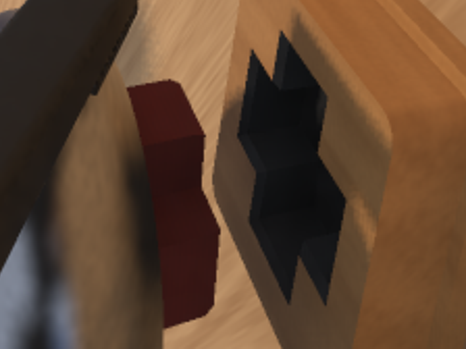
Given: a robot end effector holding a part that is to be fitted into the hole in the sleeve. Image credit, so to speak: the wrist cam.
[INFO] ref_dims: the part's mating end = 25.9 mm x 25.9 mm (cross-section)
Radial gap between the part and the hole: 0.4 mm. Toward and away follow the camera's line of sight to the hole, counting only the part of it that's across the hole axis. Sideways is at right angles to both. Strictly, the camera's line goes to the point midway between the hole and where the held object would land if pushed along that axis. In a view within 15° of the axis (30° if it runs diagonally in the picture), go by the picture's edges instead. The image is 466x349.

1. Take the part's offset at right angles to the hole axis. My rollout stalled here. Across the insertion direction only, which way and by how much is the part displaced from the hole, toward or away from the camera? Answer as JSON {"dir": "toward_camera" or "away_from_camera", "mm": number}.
{"dir": "away_from_camera", "mm": 10.1}
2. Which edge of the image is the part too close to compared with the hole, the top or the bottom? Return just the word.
bottom
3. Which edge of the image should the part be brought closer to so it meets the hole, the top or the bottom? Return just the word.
top
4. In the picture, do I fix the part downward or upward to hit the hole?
Fix it upward in the picture.
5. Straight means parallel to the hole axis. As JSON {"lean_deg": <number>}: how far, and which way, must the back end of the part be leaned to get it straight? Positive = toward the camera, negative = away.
{"lean_deg": 2}
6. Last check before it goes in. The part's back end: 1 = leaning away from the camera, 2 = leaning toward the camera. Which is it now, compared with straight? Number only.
1
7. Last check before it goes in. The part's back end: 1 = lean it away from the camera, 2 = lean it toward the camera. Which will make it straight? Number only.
2
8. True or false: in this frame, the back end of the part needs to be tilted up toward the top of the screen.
True
